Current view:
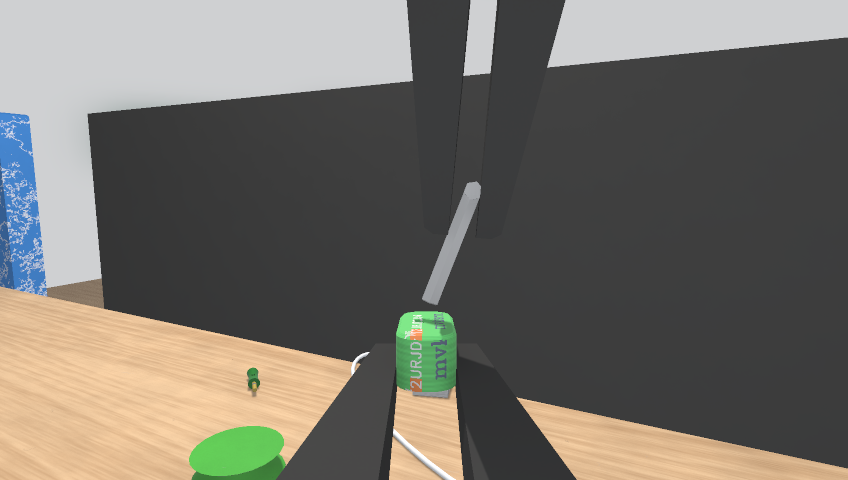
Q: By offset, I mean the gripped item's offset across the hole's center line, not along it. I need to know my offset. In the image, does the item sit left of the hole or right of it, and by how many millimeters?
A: Right of it, 2.0 mm
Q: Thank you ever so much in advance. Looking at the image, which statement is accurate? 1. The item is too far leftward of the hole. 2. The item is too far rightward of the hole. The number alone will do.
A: 2
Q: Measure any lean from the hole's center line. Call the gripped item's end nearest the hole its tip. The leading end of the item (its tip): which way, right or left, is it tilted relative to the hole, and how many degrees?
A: Left, 21.3°
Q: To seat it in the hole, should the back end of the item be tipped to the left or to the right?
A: left
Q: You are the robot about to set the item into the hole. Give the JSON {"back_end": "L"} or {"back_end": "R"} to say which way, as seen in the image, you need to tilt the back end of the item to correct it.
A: {"back_end": "L"}
